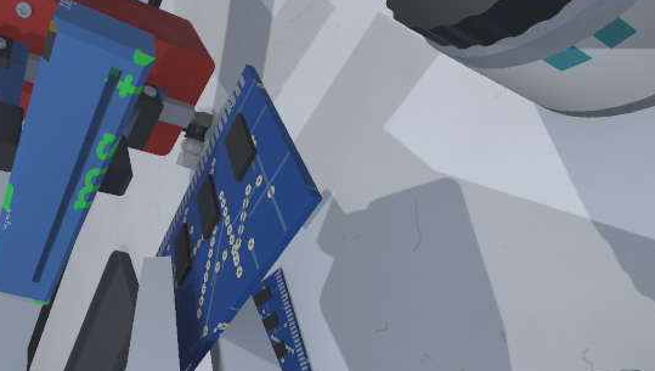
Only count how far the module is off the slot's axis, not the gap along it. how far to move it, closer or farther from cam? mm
farther, 4.6 mm
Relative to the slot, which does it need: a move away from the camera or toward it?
away
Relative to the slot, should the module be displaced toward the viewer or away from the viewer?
Away from the viewer
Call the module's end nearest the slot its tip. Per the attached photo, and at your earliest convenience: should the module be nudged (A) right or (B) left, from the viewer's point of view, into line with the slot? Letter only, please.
B
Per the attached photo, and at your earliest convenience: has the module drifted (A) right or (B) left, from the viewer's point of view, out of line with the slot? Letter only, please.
A
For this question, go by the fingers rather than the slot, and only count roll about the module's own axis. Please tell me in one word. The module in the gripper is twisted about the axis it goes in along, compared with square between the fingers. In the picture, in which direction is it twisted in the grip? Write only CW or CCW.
CW
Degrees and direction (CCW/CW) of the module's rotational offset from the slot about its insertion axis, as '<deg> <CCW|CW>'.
5 CCW
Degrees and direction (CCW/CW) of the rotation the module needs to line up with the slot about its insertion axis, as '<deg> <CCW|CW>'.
5 CW
